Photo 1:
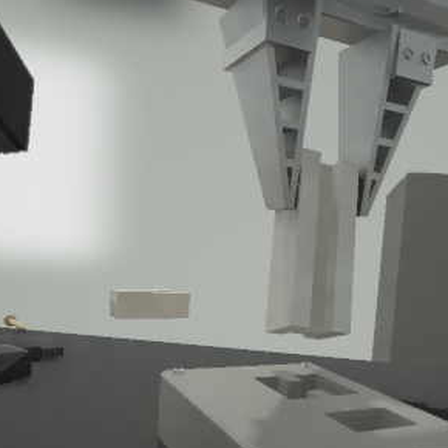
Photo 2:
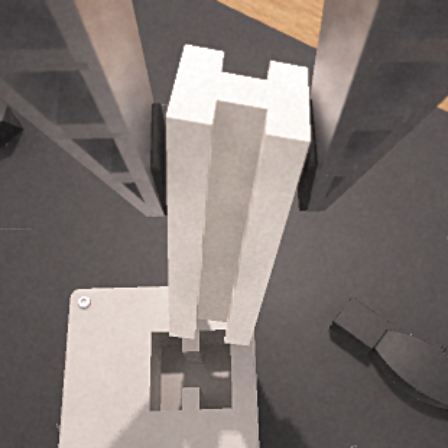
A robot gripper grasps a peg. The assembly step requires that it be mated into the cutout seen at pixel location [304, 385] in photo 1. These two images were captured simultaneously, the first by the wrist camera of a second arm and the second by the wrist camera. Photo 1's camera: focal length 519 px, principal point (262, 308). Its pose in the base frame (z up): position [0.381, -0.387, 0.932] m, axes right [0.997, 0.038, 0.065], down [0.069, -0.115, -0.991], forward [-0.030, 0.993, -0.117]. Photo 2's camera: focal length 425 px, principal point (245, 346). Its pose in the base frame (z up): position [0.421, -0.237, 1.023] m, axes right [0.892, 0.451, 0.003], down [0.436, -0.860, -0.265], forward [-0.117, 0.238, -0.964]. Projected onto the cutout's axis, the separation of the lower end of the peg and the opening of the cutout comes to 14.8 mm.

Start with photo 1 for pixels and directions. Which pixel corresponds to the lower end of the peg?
(306, 333)
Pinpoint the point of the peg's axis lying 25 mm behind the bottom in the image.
(310, 266)
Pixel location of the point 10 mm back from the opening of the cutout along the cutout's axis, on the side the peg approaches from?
(306, 355)
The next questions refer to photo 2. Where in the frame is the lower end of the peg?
(213, 308)
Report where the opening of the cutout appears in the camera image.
(190, 369)
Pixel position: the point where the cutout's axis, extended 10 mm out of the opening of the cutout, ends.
(186, 362)
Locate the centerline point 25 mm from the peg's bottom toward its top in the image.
(221, 250)
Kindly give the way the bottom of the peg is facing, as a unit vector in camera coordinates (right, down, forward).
[-0.15, 0.51, 0.85]
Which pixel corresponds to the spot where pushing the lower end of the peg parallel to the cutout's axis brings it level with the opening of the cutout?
(216, 324)
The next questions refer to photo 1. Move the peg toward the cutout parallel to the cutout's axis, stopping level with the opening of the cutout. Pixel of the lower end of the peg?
(303, 372)
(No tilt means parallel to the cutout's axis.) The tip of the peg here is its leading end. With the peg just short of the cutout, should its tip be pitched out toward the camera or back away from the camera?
Back away from the camera
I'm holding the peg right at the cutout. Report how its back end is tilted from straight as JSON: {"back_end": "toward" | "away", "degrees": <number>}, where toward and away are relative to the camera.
{"back_end": "away", "degrees": 17}
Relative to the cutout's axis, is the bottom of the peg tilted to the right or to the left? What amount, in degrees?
Right, 1°
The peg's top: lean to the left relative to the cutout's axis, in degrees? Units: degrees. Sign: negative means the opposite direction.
1
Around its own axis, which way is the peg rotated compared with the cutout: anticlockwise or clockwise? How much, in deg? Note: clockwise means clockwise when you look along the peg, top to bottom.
Clockwise, 6°
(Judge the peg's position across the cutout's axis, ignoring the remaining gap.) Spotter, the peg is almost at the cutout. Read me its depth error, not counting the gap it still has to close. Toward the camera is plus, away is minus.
-17.4 mm
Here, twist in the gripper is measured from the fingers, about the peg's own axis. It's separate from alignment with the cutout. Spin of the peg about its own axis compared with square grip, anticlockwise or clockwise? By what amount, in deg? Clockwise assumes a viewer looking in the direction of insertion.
Clockwise, 5°
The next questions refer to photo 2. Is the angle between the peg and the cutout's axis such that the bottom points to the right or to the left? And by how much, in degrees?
Left, 13°
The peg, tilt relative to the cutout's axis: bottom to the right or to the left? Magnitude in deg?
Left, 13°
